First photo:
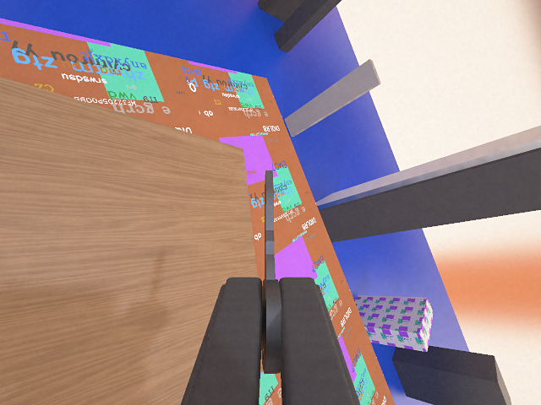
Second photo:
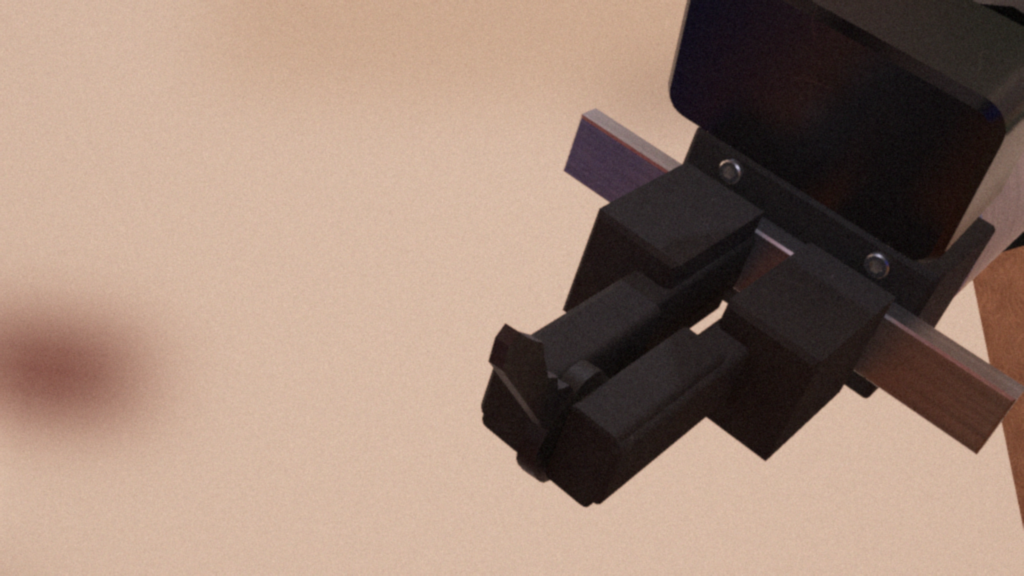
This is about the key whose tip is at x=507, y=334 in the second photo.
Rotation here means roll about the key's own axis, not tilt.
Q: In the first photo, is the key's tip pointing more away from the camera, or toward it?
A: Away
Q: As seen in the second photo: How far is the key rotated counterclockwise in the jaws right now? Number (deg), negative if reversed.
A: 5.2
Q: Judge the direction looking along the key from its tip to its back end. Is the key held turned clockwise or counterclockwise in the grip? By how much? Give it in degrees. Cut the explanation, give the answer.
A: 5.2° counterclockwise
